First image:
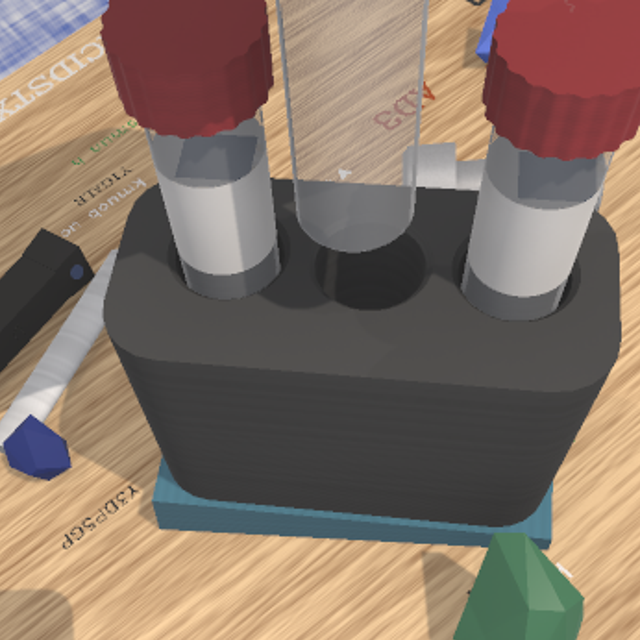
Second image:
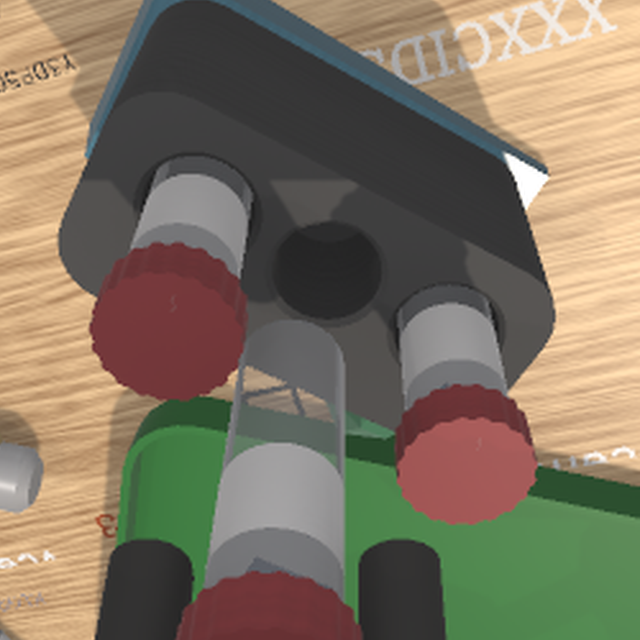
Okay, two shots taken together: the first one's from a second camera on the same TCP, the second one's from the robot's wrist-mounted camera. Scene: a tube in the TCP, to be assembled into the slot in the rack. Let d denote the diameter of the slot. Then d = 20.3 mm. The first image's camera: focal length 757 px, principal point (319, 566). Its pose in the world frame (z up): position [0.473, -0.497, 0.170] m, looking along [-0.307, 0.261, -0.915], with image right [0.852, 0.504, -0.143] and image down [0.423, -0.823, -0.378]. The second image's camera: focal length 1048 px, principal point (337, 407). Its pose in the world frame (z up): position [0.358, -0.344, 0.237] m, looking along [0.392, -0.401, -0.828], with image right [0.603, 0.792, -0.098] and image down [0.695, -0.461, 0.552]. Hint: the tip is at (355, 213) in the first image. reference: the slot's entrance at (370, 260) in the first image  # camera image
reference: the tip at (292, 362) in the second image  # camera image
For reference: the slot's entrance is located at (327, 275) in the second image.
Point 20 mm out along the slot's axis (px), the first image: (373, 165)
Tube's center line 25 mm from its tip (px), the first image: (352, 45)
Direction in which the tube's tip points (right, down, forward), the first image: [0.06, 0.41, 0.91]
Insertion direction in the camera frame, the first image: [0.04, 0.37, 0.93]
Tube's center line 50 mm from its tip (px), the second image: (276, 557)
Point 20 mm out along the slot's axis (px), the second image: (325, 335)
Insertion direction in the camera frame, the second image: [0.00, -0.60, 0.80]
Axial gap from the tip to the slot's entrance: 18.5 mm
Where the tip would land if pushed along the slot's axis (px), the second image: (295, 306)
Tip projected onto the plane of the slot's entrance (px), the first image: (354, 297)

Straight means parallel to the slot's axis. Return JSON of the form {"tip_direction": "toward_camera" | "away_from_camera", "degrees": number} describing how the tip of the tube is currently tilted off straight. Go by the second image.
{"tip_direction": "away_from_camera", "degrees": 3}

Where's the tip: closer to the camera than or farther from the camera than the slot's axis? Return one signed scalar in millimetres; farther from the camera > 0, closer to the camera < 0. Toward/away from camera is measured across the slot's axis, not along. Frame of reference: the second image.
+6.8

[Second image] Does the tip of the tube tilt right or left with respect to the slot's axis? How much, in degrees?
0°
